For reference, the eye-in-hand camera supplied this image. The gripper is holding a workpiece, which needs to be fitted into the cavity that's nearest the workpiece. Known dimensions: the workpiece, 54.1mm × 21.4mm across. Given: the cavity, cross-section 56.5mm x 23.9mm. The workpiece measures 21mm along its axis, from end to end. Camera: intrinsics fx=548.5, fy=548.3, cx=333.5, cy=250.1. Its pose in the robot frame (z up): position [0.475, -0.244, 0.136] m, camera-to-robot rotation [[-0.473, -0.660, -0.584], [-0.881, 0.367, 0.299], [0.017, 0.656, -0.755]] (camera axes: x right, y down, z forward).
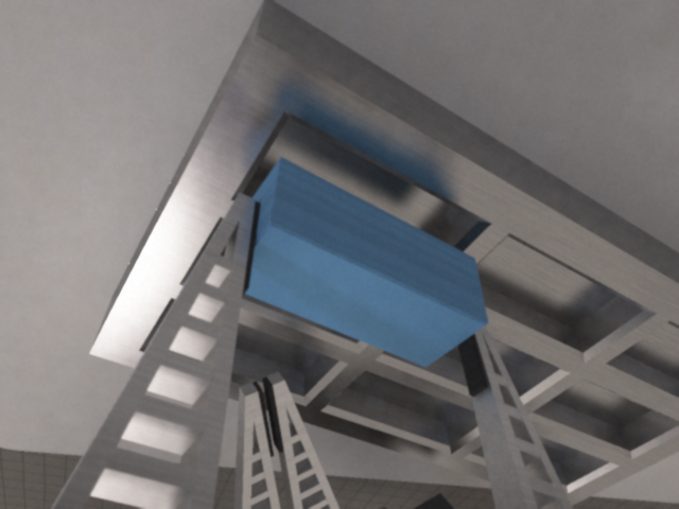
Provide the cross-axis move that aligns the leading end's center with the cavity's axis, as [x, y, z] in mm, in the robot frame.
[-0.4, -1.9, 0.0]
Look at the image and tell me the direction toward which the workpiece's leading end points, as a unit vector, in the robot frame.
[0.05, -0.08, -1.00]
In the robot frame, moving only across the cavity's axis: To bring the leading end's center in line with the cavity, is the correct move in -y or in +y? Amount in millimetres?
1.9 mm -y
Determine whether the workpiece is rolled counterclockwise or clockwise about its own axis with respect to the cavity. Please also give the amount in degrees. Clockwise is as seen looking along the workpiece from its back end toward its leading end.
1° clockwise
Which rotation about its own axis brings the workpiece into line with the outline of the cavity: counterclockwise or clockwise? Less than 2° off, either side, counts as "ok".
ok
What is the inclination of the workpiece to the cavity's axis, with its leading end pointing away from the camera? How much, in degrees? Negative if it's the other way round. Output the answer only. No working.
-4
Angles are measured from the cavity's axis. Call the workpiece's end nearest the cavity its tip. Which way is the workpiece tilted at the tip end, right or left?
Right
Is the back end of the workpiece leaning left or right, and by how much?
Left, 3°
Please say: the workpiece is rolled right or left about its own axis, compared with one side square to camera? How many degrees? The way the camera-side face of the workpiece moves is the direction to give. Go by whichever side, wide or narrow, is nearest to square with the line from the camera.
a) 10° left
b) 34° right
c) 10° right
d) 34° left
b
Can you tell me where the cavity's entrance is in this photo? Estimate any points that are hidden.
x=364, y=211
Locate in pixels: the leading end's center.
x=359, y=237
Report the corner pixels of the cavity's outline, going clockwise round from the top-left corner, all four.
x=288, y=122, x=480, y=225, x=423, y=282, x=241, y=197
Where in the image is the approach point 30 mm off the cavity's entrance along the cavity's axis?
x=372, y=297
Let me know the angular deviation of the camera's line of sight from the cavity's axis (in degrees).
37
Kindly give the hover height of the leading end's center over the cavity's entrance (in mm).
9.6
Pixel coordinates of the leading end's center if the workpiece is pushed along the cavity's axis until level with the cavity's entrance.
x=357, y=213
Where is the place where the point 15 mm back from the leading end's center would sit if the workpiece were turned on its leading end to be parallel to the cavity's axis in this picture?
x=362, y=281
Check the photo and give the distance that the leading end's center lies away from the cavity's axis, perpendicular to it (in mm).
1.9
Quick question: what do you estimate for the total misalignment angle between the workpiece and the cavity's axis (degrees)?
5
